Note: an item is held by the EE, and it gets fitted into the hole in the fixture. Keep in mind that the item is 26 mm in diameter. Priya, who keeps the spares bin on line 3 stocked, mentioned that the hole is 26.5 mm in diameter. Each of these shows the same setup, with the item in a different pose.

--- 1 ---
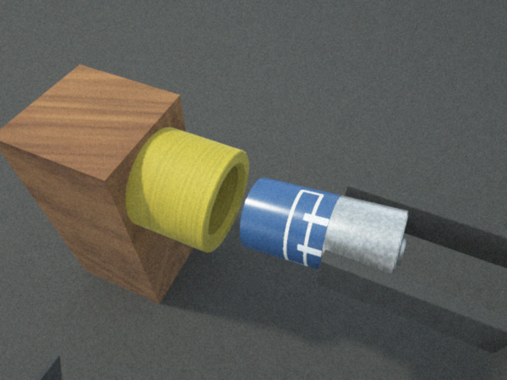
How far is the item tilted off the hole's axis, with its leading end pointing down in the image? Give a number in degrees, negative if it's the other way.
4
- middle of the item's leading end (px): [255, 212]
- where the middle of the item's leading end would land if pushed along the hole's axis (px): [229, 202]
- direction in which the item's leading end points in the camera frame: [-0.90, -0.22, 0.38]

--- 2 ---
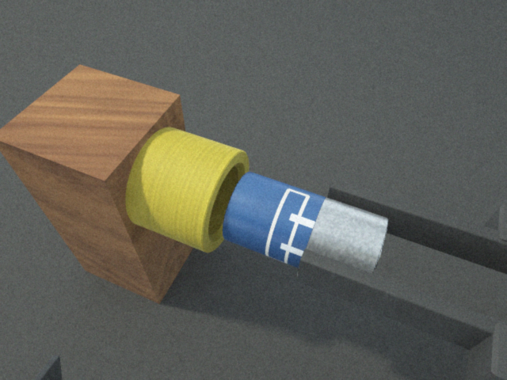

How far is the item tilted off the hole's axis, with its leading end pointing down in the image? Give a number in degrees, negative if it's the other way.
0

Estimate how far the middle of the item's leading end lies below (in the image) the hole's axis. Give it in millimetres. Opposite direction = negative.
-0.2
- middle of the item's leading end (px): [237, 205]
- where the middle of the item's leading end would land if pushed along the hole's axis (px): [228, 202]
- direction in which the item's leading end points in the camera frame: [-0.92, -0.32, 0.23]

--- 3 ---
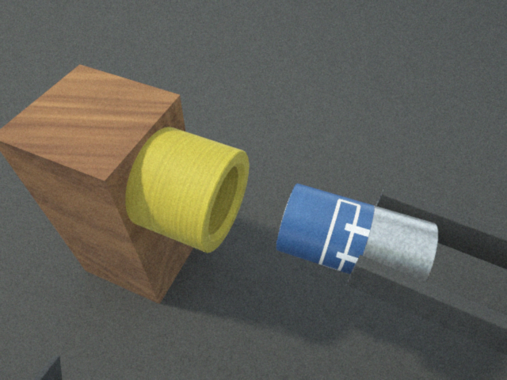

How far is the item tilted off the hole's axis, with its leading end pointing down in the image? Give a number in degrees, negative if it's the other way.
3

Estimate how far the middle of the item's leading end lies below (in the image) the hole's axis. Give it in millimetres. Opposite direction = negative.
-2.5
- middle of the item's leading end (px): [286, 216]
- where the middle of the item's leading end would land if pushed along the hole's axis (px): [236, 198]
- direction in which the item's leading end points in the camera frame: [-0.94, -0.28, 0.20]

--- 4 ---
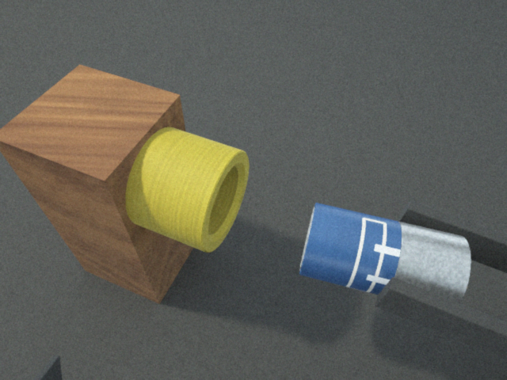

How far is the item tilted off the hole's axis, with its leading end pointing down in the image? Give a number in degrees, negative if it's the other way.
7

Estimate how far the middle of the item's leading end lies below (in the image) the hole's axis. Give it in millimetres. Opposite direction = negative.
2.3
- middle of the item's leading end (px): [306, 238]
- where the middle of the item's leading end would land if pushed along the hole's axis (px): [228, 209]
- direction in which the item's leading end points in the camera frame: [-0.97, -0.22, 0.14]

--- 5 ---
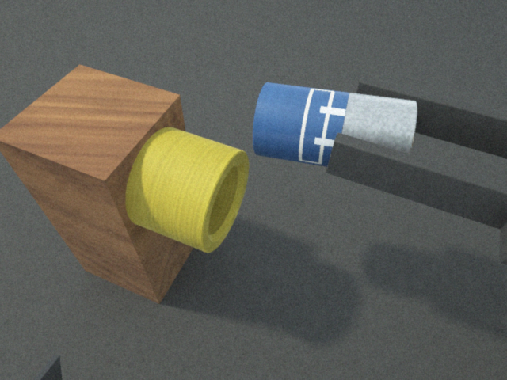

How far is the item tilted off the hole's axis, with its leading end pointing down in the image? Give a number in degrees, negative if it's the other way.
9

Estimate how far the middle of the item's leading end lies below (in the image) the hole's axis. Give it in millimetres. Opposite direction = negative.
-32.2
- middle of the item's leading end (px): [261, 119]
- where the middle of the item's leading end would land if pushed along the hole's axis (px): [256, 117]
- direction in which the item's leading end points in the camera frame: [-0.96, -0.18, 0.21]

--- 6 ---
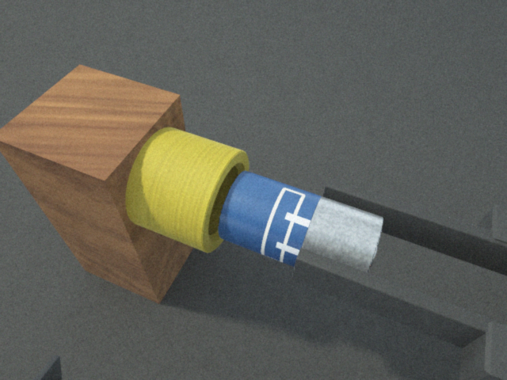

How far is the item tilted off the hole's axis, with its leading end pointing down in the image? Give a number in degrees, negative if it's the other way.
0

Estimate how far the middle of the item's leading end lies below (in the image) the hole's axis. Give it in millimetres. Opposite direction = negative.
0.0
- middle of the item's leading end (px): [233, 204]
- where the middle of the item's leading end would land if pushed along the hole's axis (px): [227, 202]
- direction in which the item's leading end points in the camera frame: [-0.92, -0.32, 0.23]

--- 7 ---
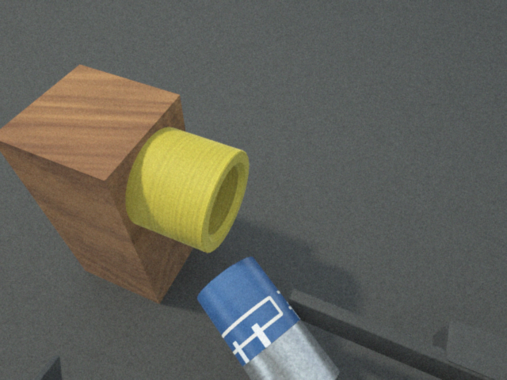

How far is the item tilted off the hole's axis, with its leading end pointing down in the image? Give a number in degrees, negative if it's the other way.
-30

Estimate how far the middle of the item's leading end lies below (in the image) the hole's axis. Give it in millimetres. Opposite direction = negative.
26.1
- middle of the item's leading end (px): [225, 277]
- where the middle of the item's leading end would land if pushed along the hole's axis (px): [210, 271]
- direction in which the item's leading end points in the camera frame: [-0.60, -0.74, 0.31]

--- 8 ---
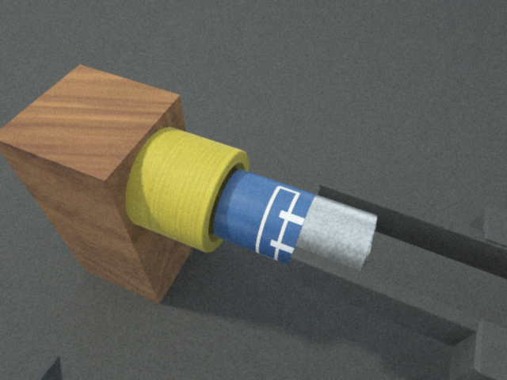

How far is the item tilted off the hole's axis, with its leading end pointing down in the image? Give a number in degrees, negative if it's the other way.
0

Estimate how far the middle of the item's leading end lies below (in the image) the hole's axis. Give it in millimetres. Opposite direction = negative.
0.0
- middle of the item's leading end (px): [228, 202]
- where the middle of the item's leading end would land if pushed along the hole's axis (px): [227, 202]
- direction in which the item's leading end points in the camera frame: [-0.92, -0.32, 0.23]
